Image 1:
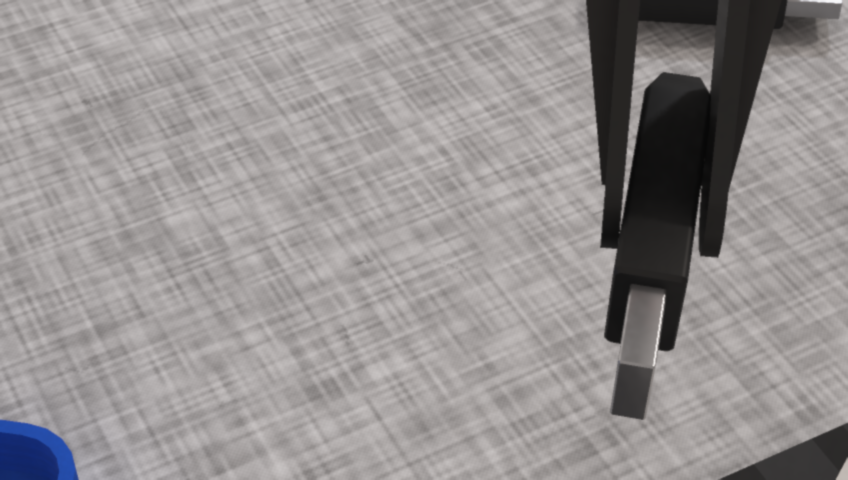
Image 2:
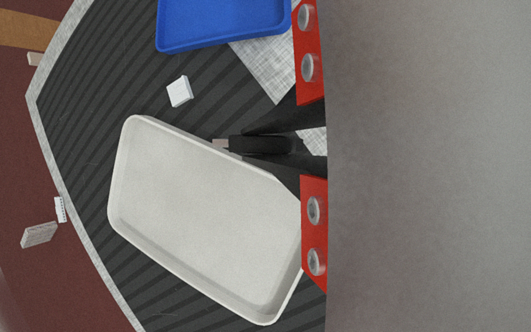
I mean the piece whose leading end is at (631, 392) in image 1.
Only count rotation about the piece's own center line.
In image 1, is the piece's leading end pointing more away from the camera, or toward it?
Toward

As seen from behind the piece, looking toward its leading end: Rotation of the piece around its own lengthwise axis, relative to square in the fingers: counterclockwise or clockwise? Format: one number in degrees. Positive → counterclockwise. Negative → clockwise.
2

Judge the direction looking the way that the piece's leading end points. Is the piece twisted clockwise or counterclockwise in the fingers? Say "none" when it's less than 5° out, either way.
none

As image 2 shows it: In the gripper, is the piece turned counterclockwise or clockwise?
Counterclockwise
